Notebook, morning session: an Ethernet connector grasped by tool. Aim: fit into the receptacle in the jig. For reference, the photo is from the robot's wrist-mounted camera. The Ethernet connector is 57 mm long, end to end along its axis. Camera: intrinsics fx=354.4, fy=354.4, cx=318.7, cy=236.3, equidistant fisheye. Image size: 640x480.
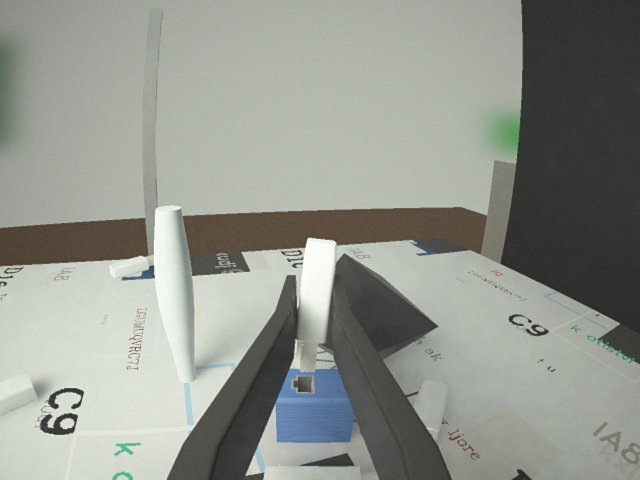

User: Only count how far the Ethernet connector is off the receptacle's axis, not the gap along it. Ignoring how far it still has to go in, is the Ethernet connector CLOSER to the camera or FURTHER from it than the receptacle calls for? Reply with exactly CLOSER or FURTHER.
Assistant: CLOSER
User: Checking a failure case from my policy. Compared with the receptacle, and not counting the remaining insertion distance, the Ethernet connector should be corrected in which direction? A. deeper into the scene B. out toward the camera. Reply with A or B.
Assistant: A
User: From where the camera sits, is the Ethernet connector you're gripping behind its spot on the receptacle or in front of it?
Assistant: In front
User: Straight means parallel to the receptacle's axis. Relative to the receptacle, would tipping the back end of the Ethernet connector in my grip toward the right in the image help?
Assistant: No
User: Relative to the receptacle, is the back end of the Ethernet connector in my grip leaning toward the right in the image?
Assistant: Yes
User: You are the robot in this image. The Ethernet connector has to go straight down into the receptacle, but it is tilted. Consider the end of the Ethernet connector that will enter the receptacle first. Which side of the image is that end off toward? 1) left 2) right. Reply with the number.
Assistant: 1
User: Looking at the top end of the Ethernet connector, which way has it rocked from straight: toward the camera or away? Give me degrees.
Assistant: Away from the camera, 11.4°
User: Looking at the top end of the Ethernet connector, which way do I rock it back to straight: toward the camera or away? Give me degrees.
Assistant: Toward the camera, 11.4°
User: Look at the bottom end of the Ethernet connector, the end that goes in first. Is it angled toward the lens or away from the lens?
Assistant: toward
